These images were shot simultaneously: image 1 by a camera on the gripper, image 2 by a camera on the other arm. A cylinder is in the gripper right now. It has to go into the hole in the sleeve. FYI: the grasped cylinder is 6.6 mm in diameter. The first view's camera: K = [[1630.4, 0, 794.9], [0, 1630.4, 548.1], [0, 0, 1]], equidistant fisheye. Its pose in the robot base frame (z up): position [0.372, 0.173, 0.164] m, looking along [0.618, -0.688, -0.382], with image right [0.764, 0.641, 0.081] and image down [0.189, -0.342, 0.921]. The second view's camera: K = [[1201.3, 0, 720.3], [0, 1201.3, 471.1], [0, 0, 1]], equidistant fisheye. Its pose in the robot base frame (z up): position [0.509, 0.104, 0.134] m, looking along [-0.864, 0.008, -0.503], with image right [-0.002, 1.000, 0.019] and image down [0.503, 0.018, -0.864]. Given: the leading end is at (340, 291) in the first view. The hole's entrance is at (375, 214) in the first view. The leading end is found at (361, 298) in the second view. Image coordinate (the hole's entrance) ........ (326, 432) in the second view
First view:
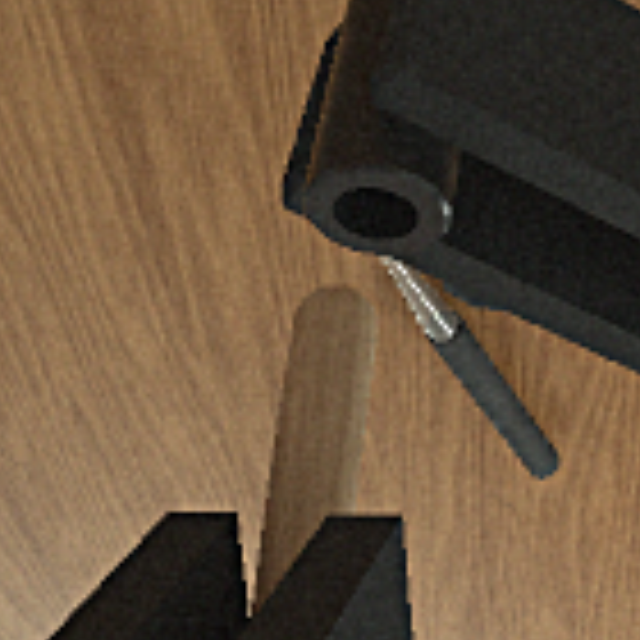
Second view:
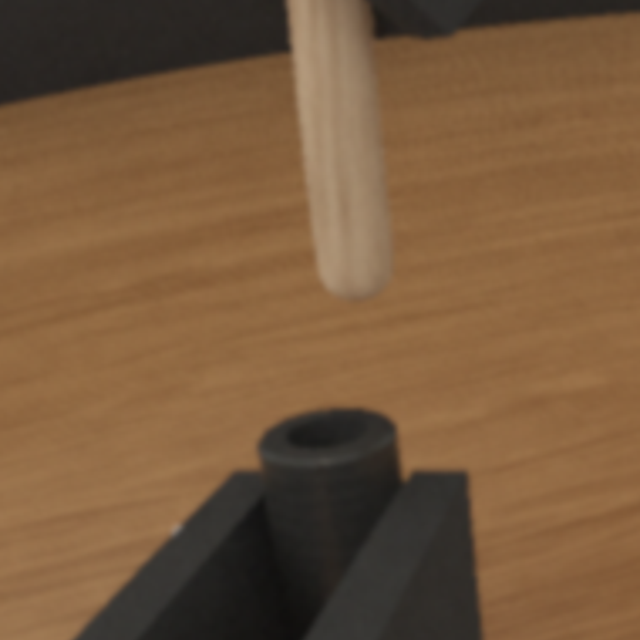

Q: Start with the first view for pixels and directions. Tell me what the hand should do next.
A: Shift the cylinder 1.6 mm to the right and 4.4 mm further from the camera. Then guide it straight in.
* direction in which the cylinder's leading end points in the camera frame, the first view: [0.00, -0.92, 0.39]
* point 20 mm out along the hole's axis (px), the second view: (300, 205)
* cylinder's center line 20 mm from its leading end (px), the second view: (335, 66)
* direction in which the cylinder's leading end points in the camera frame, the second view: [0.02, 0.90, 0.44]
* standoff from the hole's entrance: 11.0 mm
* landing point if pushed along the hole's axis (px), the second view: (373, 418)
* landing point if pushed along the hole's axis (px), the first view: (361, 179)
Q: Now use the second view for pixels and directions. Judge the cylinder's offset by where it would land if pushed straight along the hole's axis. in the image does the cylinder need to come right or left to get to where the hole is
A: left
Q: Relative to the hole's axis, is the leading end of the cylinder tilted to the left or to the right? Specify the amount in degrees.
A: right, 2°
